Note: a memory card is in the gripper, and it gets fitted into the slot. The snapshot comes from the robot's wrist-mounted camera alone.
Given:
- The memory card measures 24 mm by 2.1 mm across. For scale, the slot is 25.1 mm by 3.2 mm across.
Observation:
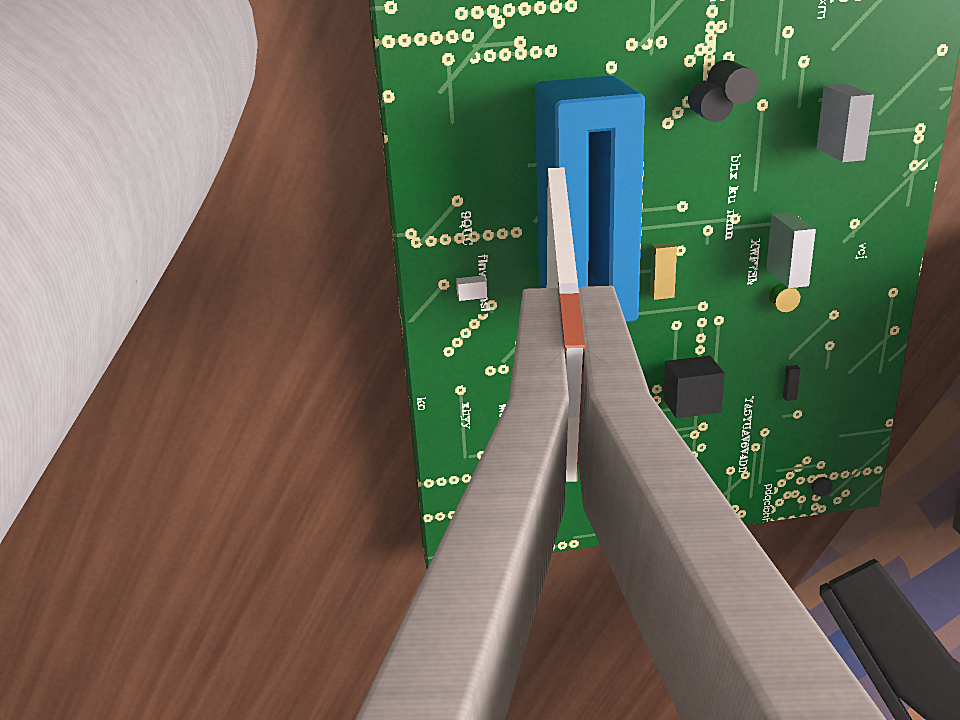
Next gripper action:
Tilt the memory card's rear end 8° to the right and 20° toward the top of the picture, pivoting on its leading end. Move the memory card 8.3 mm to the right. Then slide it straight in.
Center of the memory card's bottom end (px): (554, 240)
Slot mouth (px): (600, 218)
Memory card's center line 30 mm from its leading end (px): (570, 406)
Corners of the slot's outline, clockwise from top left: (589, 133), (612, 131), (609, 297), (588, 299)
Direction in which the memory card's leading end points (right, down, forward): [-0.01, -0.73, 0.69]
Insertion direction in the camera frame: [-0.15, -0.45, 0.88]
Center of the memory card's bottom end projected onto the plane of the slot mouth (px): (544, 223)
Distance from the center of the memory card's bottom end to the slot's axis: 8.3 mm
